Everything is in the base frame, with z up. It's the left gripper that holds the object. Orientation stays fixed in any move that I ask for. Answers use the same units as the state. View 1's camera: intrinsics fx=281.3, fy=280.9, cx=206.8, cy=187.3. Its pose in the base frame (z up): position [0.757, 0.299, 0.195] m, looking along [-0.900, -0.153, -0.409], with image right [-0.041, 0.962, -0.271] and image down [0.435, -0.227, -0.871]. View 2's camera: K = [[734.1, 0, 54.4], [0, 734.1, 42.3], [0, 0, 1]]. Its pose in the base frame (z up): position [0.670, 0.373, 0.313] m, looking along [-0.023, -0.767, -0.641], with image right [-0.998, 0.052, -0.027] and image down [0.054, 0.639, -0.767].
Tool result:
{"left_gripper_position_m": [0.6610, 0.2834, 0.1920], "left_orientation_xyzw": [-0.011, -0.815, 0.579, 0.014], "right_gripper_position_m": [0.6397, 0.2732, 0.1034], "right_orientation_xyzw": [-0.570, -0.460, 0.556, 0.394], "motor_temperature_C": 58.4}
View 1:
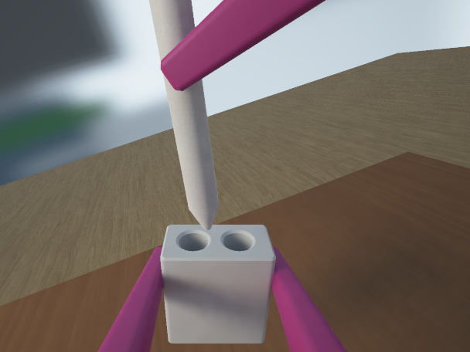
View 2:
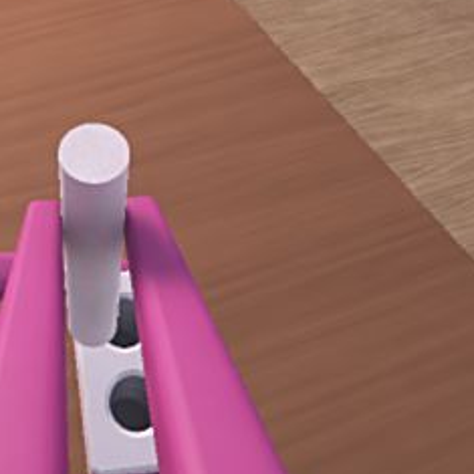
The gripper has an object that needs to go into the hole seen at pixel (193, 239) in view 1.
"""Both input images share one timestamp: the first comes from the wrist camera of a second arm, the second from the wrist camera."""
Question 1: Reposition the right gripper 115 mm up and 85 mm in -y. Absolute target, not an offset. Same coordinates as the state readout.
[0.6397, 0.1882, 0.2184]
